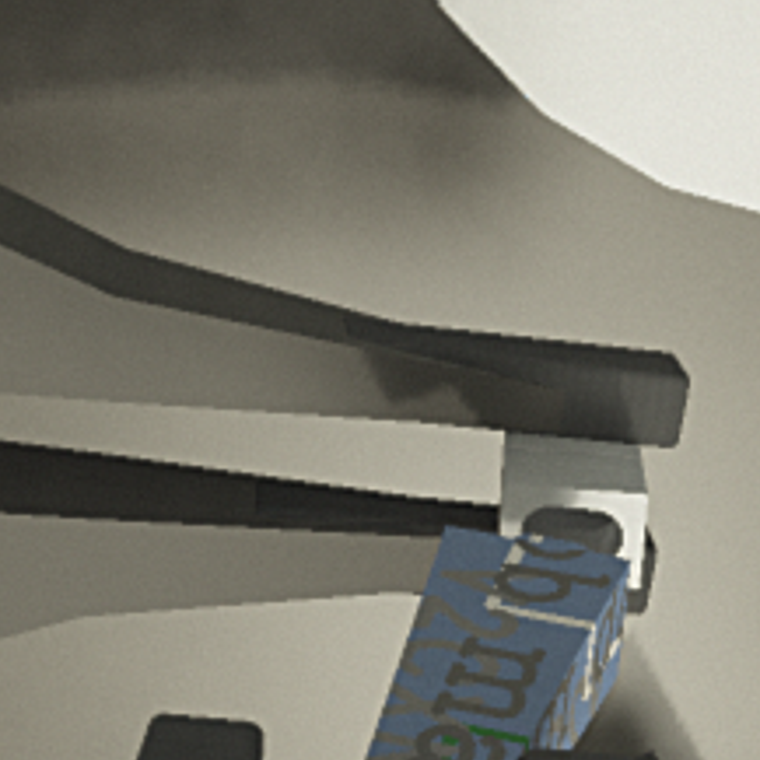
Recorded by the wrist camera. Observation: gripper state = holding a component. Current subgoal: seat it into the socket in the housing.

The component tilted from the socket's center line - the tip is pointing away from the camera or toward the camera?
Away
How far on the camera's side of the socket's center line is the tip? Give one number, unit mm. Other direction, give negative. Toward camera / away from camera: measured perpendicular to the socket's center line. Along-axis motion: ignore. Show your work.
Tip at x=549, y=564, socket at x=571, y=536
Gap along the axis ≈ 5.4 mm
Pushed straight in, it lands at x=549, y=539
Its miss has a component of 2.7 px away from the camera
Scale that way ≈ 10.03 px/mm
Offset = 2.7 / 10.03 = 0.3 mm
So: -0.3
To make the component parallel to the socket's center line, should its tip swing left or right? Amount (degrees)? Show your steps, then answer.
Tip at x=549, y=564
30 mm back along its center line: x=476, y=716
If it were straight, that would be at x=554, y=731
The difference has a component of 77.6 px left
At about 13.49 px/mm, that's 77.6 / 13.49 = 5.8 mm
Its back end leans asin(5.8 / 30) = 11° that way, so its tip points right
So: Left, 11 deg
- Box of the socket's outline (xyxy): [520, 506, 623, 566]
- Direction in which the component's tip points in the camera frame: [0.26, -0.26, 0.93]
